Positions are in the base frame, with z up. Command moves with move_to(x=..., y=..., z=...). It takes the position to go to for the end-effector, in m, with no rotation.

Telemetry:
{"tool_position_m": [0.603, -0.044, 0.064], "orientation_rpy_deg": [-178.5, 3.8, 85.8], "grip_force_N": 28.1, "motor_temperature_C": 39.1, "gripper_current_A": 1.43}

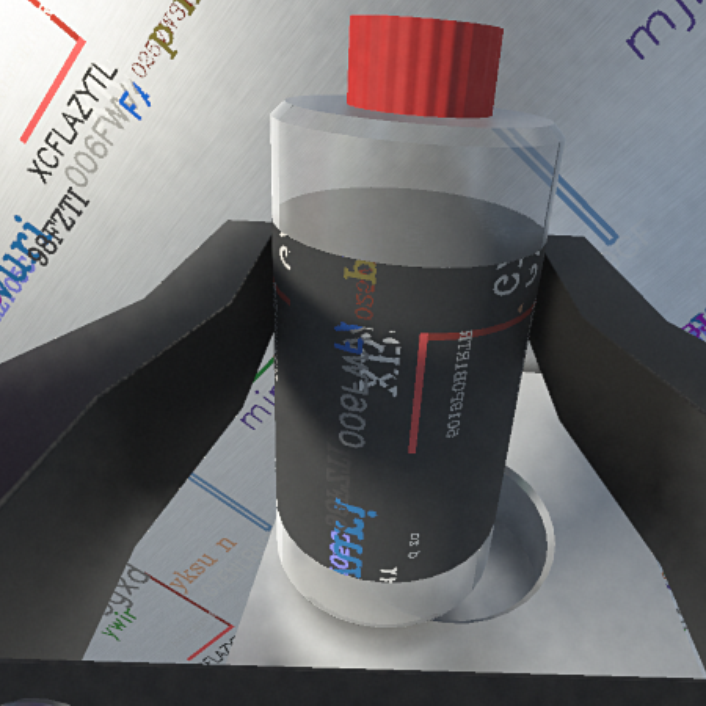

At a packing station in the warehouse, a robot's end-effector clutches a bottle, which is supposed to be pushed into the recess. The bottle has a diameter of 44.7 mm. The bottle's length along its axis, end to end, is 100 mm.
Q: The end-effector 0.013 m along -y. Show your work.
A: Now at [0.603, -0.044, 0.064]
Move by [0.000, -0.013, 0.000]
x: 0.603 + 0.000 = 0.603
y: -0.044 - 0.013 = -0.057
z: 0.064 + 0.000 = 0.064
Final answer: move_to(x=0.603, y=-0.057, z=0.064)
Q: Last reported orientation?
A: [-178.5, 3.8, 85.8]
